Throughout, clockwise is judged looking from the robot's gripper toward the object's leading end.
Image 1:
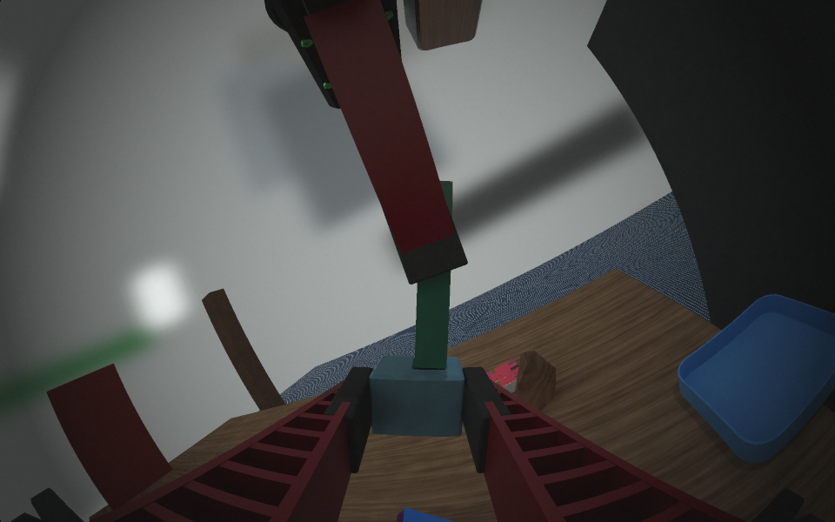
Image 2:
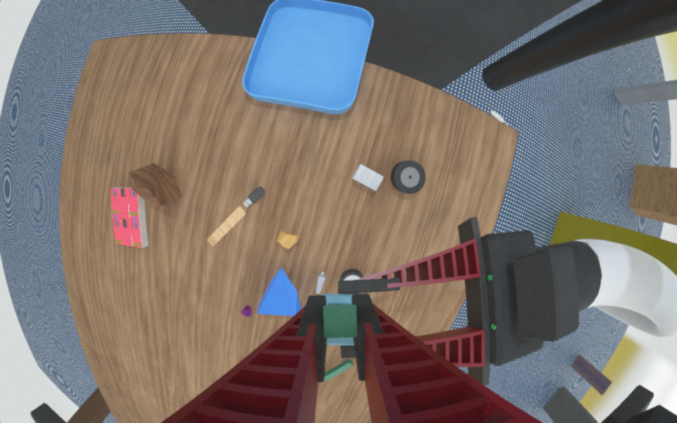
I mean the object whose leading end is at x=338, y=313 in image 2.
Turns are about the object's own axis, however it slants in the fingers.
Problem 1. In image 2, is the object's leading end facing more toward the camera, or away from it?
away
